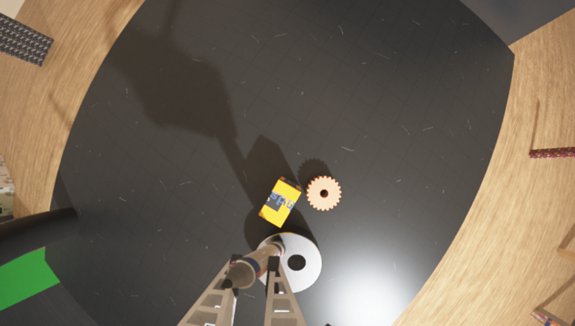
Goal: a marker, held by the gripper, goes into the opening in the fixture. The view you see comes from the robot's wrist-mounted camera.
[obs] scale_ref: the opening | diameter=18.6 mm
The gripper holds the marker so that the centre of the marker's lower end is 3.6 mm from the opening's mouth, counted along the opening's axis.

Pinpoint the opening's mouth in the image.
(296, 262)

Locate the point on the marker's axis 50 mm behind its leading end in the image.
(264, 257)

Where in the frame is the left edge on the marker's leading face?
(270, 247)

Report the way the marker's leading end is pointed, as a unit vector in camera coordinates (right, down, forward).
[0.14, 0.23, 0.96]

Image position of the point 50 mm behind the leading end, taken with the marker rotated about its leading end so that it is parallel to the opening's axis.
(272, 272)

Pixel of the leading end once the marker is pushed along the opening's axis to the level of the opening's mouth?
(277, 247)

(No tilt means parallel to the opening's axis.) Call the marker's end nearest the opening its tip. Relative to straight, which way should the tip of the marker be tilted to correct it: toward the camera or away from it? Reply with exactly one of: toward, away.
toward

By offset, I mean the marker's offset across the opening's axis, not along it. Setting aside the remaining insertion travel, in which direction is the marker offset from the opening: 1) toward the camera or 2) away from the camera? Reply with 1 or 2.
1

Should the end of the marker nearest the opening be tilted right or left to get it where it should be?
left
